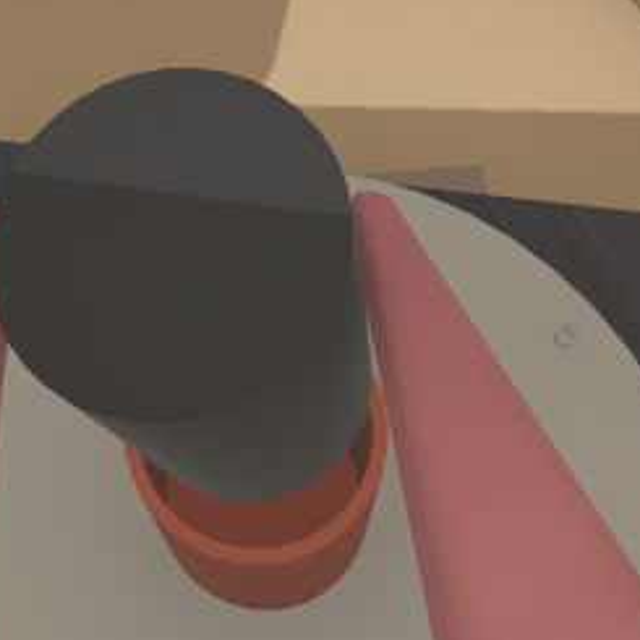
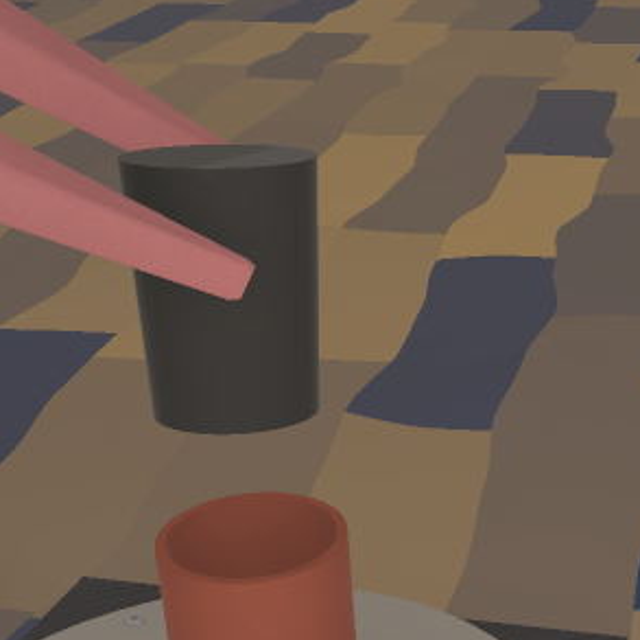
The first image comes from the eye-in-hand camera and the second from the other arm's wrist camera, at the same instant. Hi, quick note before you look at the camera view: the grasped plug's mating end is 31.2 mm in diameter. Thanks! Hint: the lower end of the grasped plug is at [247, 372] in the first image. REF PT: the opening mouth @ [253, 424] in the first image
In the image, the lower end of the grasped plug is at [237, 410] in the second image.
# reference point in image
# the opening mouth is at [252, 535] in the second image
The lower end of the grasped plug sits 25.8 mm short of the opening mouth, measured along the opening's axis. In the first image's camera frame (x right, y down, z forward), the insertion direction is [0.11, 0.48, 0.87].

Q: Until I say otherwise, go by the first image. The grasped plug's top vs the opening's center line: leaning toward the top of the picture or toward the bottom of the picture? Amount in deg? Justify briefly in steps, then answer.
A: Bottom at [247, 372]
30 mm back along its center line: [197, 288]
If it were straight, that would be at [236, 286]
The difference has a component of 0.1 px toward the bottom of the picture
At about 9.85 px/mm, that's 0.1 / 9.85 = 0.0 mm
Its top leans asin(0.0 / 30) = 0° that way
Answer: 0 deg
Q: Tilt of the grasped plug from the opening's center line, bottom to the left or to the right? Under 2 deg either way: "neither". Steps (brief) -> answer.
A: Bottom at [247, 372]
30 mm back along its center line: [197, 288]
If it were straight, that would be at [236, 286]
The difference has a component of 39.7 px to the left
At about 10.26 px/mm, that's 39.7 / 10.26 = 3.9 mm
Its top leans asin(3.9 / 30) = 7° that way, so its bottom points to the right
Answer: Right
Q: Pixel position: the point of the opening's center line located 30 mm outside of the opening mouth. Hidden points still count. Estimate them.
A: [246, 360]
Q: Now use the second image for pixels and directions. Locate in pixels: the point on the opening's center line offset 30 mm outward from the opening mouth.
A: [236, 388]
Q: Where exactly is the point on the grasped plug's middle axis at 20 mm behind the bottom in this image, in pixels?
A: [229, 300]
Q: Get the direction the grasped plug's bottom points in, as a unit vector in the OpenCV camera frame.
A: [-0.01, 0.94, 0.35]
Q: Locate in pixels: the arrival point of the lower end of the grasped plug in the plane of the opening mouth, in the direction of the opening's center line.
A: [251, 535]
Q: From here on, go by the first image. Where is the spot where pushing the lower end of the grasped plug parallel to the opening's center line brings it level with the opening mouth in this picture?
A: [253, 425]
